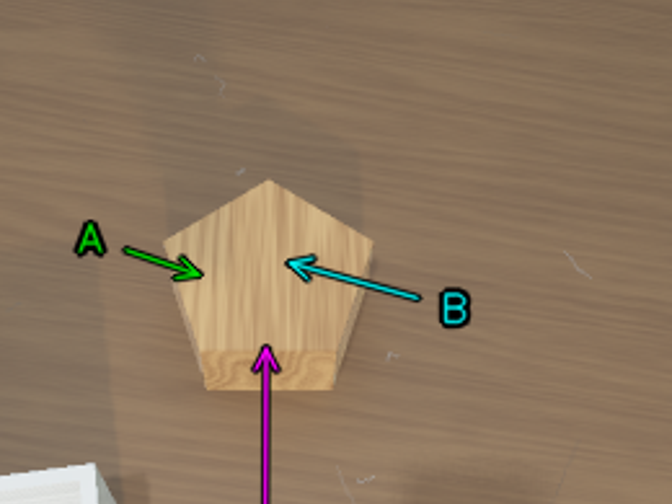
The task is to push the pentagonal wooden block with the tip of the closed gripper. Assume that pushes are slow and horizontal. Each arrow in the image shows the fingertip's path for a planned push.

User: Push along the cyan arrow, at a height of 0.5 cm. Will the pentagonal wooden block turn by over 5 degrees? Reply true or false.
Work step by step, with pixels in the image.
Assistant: The push goes from (417, 298) to (290, 263).
In the image, it goes mostly left.
The center of mass is at (269, 293). Projected to the push's height, it's at (269, 307).
The push's line passes above the center of mass.
Pushing left, above the center of mass, turns it counterclockwise.
Answer: true
